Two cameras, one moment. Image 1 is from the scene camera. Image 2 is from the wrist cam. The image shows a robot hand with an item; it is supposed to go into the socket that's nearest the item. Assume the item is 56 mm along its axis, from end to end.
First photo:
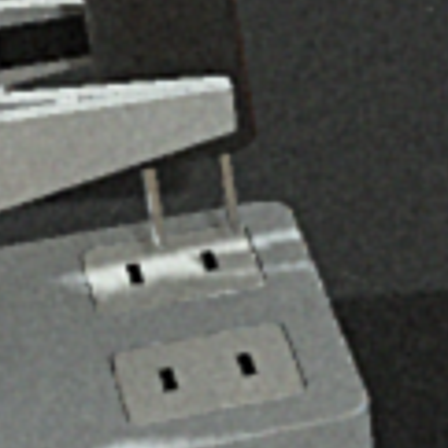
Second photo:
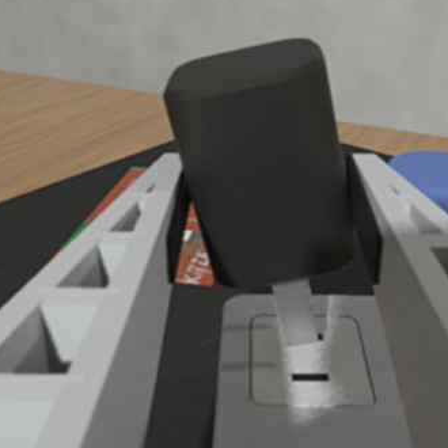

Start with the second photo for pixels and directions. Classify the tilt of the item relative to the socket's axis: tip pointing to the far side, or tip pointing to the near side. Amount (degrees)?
Far side, 2°
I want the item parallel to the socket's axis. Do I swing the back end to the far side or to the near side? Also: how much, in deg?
Far side, 2°
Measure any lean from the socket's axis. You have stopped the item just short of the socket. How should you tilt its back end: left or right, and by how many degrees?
Right, 12°
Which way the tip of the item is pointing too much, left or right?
It points too much to the right.
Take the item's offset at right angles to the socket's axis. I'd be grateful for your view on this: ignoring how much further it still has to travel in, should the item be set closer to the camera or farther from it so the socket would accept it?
closer
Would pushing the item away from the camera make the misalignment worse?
Yes
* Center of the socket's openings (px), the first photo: (172, 267)
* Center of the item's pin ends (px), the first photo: (197, 236)
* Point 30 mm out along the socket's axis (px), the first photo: (154, 114)
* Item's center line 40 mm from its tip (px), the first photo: (161, 15)
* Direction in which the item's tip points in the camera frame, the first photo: [0.11, 0.96, 0.25]
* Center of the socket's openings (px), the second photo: (307, 356)
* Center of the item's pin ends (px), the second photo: (300, 323)
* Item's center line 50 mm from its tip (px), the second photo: (248, 94)
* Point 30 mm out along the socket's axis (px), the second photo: (313, 223)
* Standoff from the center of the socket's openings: 4.4 mm
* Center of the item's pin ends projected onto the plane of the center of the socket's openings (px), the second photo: (299, 341)
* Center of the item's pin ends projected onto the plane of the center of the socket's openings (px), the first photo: (199, 258)
